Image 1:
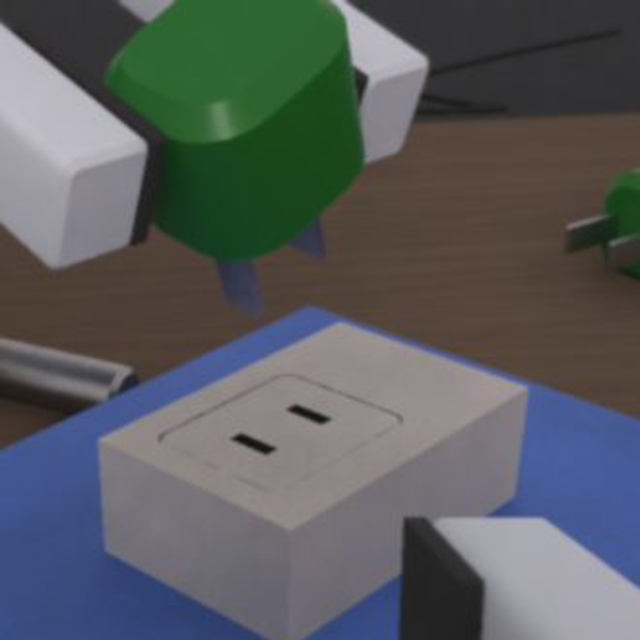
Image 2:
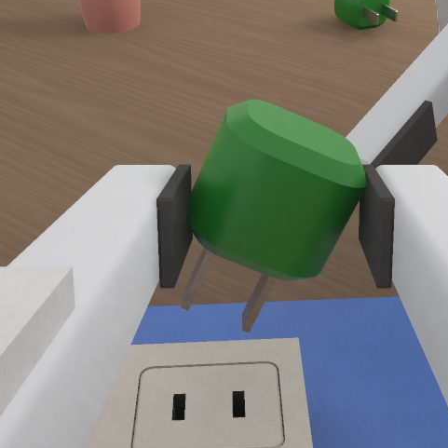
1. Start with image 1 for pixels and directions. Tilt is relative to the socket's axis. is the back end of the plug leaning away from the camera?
no

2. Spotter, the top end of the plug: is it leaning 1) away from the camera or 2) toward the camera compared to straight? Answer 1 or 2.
2

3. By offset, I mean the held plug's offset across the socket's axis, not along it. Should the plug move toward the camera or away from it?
away

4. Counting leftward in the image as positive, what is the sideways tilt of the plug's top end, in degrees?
10°

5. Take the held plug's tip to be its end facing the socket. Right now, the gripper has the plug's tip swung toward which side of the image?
Right

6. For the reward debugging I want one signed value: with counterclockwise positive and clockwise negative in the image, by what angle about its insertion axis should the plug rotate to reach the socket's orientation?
4°

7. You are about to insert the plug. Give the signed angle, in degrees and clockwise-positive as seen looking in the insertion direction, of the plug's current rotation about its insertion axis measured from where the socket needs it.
+4°

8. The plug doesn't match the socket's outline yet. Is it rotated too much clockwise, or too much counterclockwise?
It's rotated too much clockwise.

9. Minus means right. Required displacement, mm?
-1.1 mm
